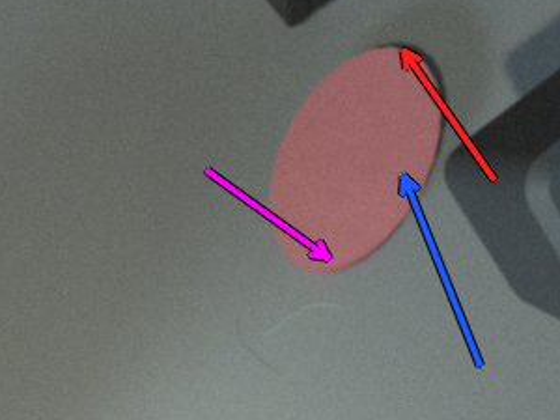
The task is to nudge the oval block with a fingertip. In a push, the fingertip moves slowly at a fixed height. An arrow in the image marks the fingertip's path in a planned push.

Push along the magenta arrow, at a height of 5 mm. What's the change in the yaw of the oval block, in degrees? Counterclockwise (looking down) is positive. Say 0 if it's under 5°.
36
